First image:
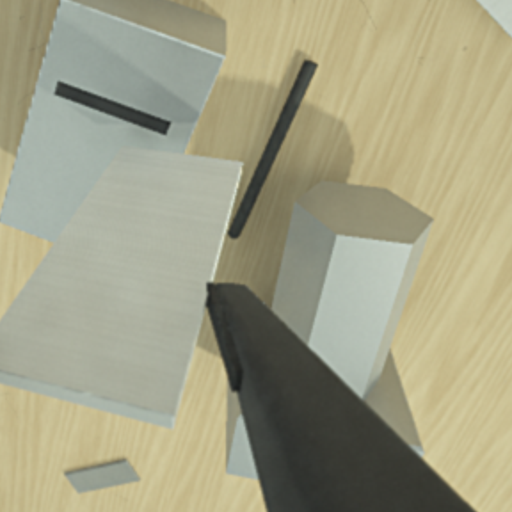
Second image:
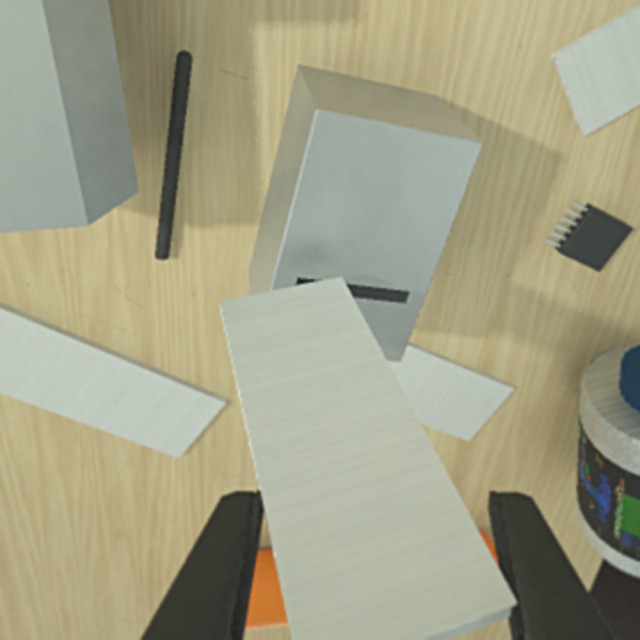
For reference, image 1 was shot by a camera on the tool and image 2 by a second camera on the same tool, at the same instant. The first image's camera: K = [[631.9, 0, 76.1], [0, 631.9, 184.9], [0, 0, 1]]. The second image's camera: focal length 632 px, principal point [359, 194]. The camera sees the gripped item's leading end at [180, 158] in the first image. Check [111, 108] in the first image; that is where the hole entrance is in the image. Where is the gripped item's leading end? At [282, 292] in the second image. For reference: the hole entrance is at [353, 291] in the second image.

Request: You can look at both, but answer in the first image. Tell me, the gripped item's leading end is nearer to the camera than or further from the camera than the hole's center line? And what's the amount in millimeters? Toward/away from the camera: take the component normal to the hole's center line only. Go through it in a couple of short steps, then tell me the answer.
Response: The first image: tip at [180, 158], hole at [111, 108]
The second image: tip at [282, 292], hole at [353, 291]
Let g be the gap along the axis, d the offset away from the first image's camera, and s the offset to the right in the first image
s ≈ 22.7 mm
In the first image it looks 4.4 mm out along the axis: 0.38 g + 0.91 d - 0.15 s = 4.4
In the second image it looks -5.5 mm out along the axis: 0.6 g - 0.72 d - 0.35 s = -5.5
Solving: g = 9.6 mm, d = 4.6 mm
So: Further, 4.6 mm
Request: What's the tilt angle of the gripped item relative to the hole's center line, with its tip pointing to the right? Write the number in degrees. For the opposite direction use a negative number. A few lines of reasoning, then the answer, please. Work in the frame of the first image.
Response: Tip at [180, 158]
50 mm back along its center line: [135, 252]
If it were straight, that would be at [164, 257]
The difference has a component of 28.8 px to the left
At about 4.81 px/mm, that's 28.8 / 4.81 = 6.0 mm
Its tail end leans asin(6.0 / 50) = 7° that way, so its tip points to the right
So: 7
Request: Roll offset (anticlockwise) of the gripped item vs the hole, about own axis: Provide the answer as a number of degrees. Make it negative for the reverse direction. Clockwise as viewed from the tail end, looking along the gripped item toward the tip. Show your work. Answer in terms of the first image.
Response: Across its tip, its midline runs from [122, 150] to [242, 166]
Matched to the hole, that would run from [125, 134] to [237, 182]
So it's rolled about 17° anticlockwise
So: 17
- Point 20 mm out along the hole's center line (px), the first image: [99, 134]
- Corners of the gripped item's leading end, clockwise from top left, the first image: [122, 145], [242, 161], [241, 171], [122, 154]
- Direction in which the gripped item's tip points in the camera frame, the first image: [0.33, -0.43, 0.84]
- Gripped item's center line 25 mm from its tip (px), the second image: [304, 352]
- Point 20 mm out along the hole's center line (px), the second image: [367, 334]
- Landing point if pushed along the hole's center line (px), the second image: [279, 273]
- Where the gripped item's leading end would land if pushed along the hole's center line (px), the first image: [182, 144]
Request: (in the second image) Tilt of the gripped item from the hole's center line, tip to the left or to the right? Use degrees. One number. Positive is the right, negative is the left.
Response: -7
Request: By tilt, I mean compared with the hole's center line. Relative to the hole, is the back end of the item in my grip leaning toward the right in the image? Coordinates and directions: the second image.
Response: Yes
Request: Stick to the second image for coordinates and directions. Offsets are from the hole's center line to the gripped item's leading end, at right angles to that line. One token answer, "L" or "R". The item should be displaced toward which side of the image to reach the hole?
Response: R
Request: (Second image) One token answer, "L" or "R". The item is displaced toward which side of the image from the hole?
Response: L
